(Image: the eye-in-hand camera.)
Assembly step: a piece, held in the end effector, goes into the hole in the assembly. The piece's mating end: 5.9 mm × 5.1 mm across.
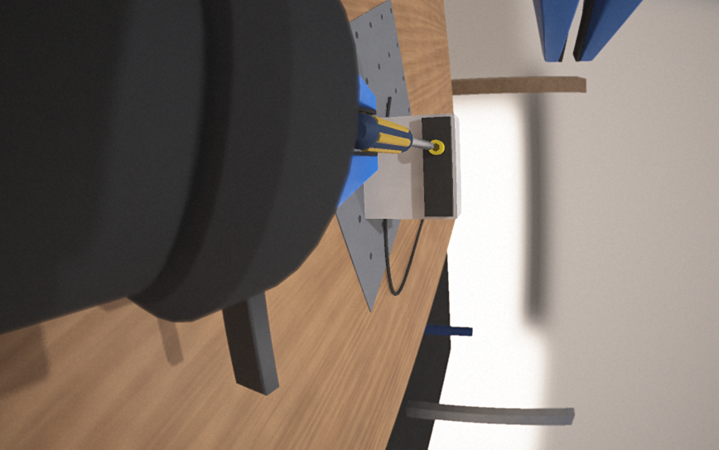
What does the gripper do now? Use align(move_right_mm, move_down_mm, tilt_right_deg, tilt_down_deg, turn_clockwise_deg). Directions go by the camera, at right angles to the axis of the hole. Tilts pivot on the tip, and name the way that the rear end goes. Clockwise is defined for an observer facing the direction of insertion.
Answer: align(-0.1, 0.2, 0, 0, 0)
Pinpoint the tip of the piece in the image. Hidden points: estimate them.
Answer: [430, 145]
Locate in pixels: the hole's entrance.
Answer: [435, 147]
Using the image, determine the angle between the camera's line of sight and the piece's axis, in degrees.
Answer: 11 degrees
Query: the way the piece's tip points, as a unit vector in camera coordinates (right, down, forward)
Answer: [0.28, -0.10, 0.96]
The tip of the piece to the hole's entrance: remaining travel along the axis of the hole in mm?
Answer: Unclear when looking along the axis: about 13 to 42 mm. A look from the side would settle it.
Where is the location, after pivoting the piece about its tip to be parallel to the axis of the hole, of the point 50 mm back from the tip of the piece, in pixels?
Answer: [413, 142]
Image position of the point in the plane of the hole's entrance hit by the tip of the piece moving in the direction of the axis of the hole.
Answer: [435, 147]
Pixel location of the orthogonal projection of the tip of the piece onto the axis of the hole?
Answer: [430, 146]
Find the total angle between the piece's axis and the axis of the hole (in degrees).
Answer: 0 degrees
